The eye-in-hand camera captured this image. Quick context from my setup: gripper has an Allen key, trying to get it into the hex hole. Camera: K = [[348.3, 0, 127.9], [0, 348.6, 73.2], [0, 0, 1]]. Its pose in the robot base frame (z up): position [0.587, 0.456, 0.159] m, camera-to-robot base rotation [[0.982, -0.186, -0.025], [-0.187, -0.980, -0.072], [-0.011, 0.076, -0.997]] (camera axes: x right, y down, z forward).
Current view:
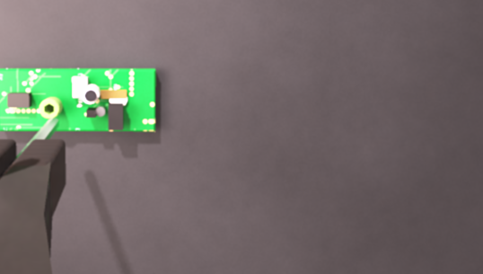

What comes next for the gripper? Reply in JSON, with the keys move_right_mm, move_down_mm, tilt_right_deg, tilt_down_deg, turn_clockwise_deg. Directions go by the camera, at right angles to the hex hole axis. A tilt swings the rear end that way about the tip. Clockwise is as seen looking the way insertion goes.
{"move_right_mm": -3.8, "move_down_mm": -3.5, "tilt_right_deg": -1, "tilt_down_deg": -3, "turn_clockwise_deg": 0}

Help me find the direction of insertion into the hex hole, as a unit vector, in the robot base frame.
[0.00, 0.00, -1.00]

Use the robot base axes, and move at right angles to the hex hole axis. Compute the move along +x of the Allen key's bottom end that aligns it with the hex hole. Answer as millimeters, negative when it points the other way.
-3.1

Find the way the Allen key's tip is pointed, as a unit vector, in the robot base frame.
[0.00, 0.05, -1.00]
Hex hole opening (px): [49, 109]
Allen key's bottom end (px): [54, 122]
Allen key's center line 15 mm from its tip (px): [44, 134]
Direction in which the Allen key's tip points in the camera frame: [0.00, -0.13, 0.99]
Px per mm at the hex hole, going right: 2.5
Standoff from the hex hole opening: 8.7 mm
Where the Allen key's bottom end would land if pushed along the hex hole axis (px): [59, 117]
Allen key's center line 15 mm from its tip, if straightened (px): [43, 132]
